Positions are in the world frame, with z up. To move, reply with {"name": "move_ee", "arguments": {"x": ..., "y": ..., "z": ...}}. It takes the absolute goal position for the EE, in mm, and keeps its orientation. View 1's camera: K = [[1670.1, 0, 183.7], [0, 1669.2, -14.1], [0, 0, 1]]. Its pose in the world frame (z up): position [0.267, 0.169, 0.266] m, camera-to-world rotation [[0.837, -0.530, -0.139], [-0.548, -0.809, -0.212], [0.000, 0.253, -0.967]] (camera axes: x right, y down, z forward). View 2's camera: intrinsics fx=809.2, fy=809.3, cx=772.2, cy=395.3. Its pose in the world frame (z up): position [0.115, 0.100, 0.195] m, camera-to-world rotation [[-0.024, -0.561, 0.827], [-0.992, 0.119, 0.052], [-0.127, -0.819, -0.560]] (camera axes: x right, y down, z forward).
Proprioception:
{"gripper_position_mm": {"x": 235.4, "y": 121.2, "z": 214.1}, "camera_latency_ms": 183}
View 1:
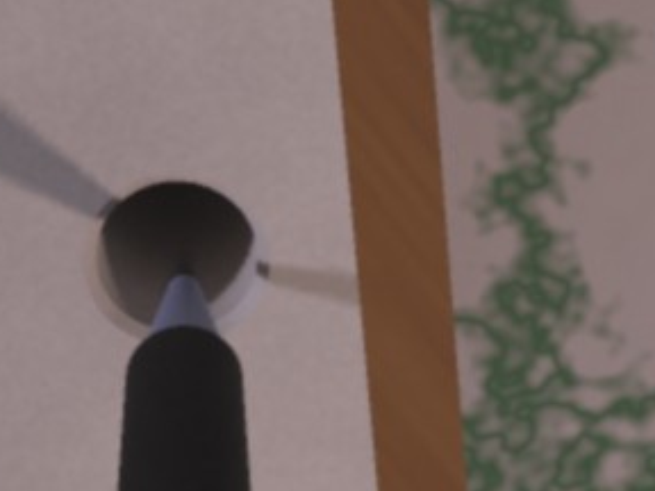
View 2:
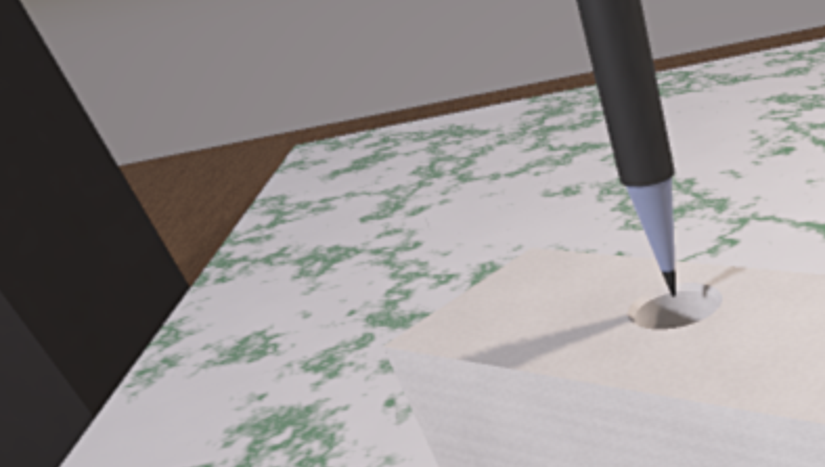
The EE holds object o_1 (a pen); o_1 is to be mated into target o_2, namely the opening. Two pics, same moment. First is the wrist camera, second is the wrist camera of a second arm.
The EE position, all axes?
{"x": 235.4, "y": 121.2, "z": 214.1}
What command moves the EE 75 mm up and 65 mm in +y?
{"name": "move_ee", "arguments": {"x": 235.4, "y": 186.2, "z": 289.1}}
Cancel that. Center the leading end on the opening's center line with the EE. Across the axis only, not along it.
{"name": "move_ee", "arguments": {"x": 234.6, "y": 121.2, "z": 214.1}}
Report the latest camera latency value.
183 ms
